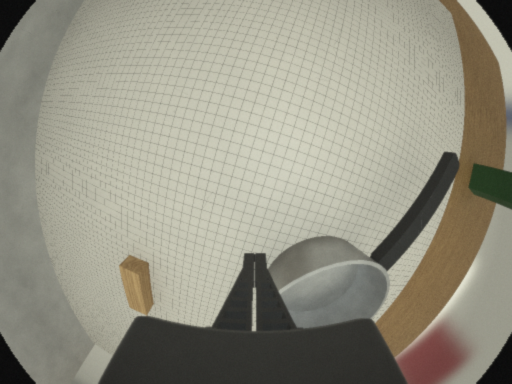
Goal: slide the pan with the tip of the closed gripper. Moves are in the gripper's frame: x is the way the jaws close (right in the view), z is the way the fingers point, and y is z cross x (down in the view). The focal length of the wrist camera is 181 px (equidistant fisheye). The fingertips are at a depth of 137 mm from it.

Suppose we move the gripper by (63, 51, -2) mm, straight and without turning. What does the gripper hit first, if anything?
The pan

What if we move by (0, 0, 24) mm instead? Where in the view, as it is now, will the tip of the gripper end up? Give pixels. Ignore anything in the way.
(255, 241)
